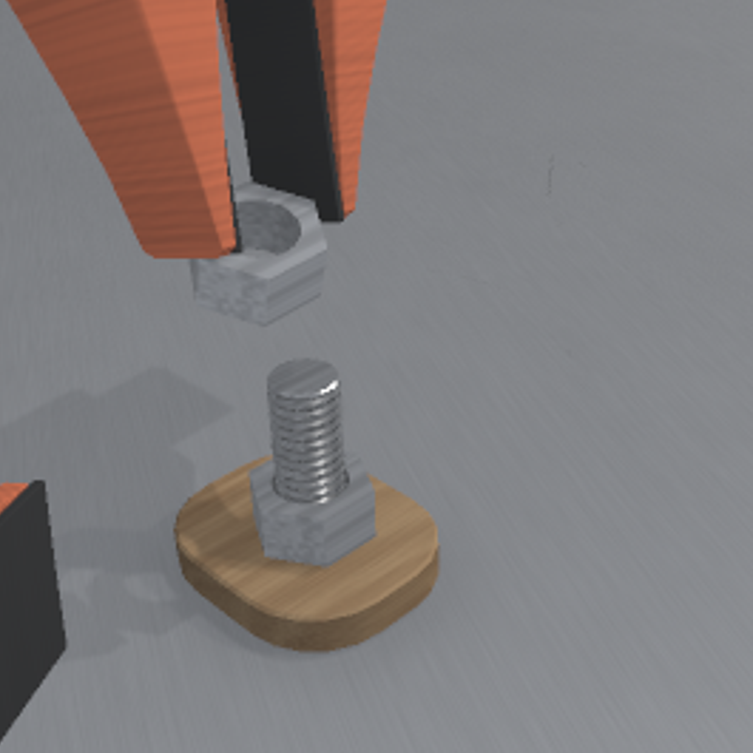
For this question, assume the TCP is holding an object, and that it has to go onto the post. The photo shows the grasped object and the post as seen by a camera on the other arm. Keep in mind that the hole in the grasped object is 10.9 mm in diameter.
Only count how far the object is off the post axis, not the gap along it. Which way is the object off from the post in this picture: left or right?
left

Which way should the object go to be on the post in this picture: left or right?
right

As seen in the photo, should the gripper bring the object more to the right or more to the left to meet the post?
It should bring it more to the right.

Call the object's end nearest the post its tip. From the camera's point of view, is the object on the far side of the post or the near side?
The far side

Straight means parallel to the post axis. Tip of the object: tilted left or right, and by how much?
Left by 7°

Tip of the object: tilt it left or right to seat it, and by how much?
Right by 7°

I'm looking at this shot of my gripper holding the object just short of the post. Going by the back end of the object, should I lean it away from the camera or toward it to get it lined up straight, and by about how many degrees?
Away from the camera, 18°

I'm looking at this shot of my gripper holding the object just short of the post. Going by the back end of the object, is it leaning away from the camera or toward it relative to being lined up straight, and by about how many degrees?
Toward the camera, 18°
